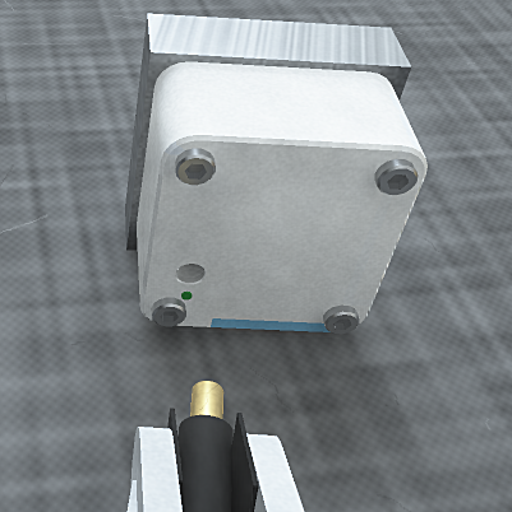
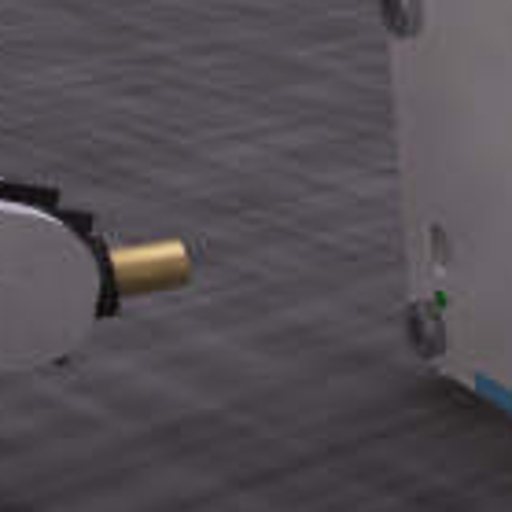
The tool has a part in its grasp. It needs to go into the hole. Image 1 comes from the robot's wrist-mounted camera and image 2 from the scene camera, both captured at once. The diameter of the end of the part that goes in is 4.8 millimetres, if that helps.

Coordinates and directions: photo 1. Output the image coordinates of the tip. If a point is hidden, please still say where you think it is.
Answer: (207, 390)
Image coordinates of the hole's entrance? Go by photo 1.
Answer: (190, 274)
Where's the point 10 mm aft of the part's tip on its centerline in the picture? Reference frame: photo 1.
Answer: (205, 447)
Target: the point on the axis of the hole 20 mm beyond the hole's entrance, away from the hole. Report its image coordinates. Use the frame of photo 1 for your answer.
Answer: (200, 364)
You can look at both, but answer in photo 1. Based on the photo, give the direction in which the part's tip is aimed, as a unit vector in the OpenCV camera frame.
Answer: [0.14, -0.63, 0.76]
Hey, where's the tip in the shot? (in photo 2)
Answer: (182, 263)
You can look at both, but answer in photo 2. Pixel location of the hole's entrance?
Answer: (439, 250)
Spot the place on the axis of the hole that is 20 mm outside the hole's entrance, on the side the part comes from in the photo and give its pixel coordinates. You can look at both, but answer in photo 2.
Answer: (264, 288)
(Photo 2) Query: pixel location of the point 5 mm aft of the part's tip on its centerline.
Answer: (130, 271)
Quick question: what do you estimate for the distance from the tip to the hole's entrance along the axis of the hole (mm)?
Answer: 28
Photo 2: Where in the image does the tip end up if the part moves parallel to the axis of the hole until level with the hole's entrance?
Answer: (435, 210)
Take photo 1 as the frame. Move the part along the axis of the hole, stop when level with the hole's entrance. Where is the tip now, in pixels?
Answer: (192, 257)
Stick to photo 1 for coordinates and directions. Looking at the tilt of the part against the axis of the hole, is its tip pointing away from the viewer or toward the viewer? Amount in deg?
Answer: 1° away
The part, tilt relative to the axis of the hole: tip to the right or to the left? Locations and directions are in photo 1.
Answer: right
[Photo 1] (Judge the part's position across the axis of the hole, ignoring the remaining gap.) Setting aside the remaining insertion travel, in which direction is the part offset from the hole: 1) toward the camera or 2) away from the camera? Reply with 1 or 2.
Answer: 1
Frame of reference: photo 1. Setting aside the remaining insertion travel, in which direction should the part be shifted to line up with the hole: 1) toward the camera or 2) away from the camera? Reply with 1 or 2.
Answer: 2
